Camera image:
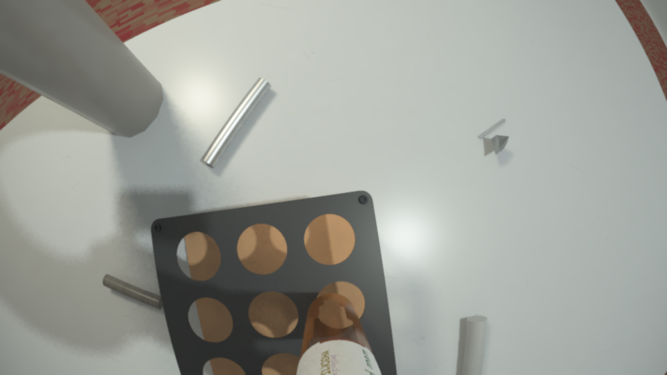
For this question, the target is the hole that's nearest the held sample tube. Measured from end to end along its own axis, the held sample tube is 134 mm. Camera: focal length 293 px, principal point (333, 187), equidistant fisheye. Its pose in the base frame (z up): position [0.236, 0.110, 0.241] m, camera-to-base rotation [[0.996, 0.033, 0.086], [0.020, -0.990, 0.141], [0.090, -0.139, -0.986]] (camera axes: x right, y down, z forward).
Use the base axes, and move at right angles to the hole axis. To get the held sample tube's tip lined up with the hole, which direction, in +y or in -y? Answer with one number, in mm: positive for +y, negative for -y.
5
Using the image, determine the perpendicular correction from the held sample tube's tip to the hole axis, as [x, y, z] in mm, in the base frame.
[4.9, 5.5, 0.0]
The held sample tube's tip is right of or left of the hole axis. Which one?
left
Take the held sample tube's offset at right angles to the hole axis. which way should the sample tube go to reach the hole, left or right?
right
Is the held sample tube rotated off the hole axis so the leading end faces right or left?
right
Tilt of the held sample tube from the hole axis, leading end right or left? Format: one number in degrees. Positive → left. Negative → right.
-3
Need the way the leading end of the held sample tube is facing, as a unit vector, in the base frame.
[0.05, 0.02, -1.00]
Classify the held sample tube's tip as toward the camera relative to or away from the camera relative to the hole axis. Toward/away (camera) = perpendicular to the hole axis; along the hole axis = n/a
away
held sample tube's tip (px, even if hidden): (331, 315)
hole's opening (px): (340, 305)
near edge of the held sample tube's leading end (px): (324, 296)
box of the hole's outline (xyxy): [315, 281, 365, 329]
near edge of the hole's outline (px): (332, 283)
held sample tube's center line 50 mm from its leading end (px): (335, 353)
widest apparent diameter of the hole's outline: 51 px
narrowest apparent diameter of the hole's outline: 47 px
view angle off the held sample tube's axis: 18 degrees
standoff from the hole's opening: 2 mm
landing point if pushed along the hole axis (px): (331, 315)
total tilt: 3 degrees
